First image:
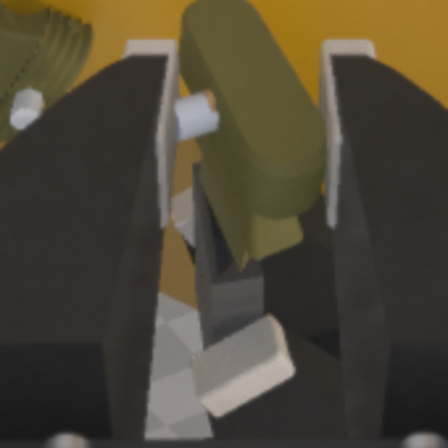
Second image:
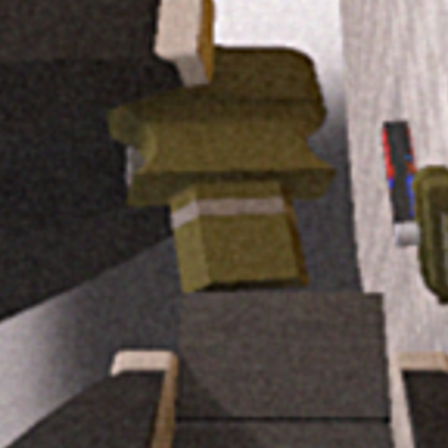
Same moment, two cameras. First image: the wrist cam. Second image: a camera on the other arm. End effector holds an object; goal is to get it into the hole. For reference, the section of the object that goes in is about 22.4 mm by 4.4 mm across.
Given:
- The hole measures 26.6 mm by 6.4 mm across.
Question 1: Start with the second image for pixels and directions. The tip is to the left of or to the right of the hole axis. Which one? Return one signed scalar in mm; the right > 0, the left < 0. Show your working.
Tip at [251, 285], hole at [283, 308]
Gap along the axis ≈ 4.2 mm
Pushed straight in, it lands at [250, 308]
Its miss has a component of 32.2 px to the left
Scale that way ≈ 6.1 px/mm
Offset = 32.2 / 6.1 = 5.3 mm
=> -5.3

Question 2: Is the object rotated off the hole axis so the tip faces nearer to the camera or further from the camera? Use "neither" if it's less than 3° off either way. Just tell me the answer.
further

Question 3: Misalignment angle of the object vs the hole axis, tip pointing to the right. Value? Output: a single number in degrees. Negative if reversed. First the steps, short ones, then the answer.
Tip at [251, 285]
30 mm back along its center line: [224, 137]
If it were straight, that would be at [254, 141]
The difference has a component of 30.5 px to the left
At about 5.4 px/mm, that's 30.5 / 5.4 = 5.6 mm
Its back end leans asin(5.6 / 30) = 11° that way, so its tip points to the right
=> 11

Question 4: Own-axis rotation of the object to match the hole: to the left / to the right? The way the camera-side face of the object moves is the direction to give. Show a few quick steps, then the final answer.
Across its tip, its midline runs from [192, 289] to [308, 281]
Matched to the hole, that would run from [191, 295] to [310, 275]
So it's rolled about 15° to the right
=> left
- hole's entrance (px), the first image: [224, 215]
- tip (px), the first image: [228, 221]
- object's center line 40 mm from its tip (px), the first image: [248, 94]
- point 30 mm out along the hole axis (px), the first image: [224, 106]
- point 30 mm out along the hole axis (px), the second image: [283, 159]
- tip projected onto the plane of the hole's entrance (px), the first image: [228, 235]
